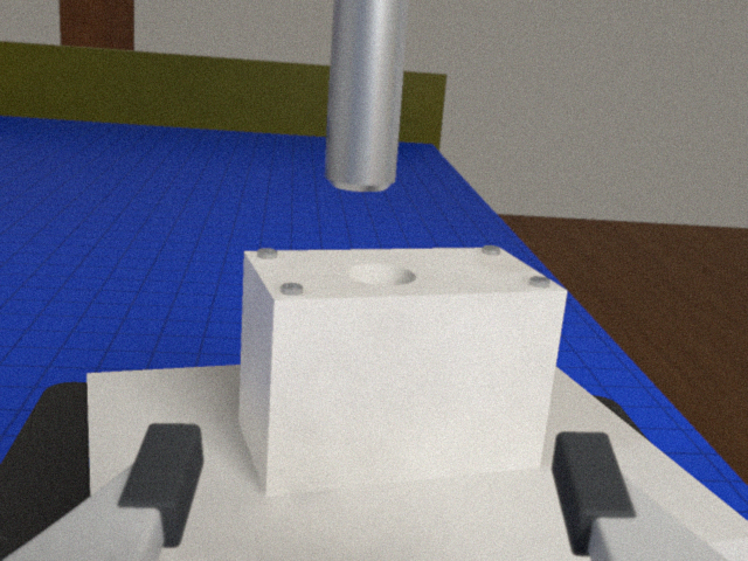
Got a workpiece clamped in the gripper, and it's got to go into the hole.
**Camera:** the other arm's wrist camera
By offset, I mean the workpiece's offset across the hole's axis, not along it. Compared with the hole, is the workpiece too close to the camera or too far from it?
Too close
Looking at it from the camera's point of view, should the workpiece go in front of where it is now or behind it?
behind
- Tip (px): (359, 186)
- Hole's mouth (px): (381, 274)
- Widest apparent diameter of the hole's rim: 70 px
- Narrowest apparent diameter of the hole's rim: 21 px
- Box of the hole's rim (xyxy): [346, 263, 416, 285]
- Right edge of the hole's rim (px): (416, 276)
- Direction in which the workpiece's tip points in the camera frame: [-0.07, 0.95, 0.30]
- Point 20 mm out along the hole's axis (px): (387, 202)
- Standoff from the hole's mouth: 25 mm
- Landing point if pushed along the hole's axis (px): (352, 278)
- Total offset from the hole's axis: 10 mm
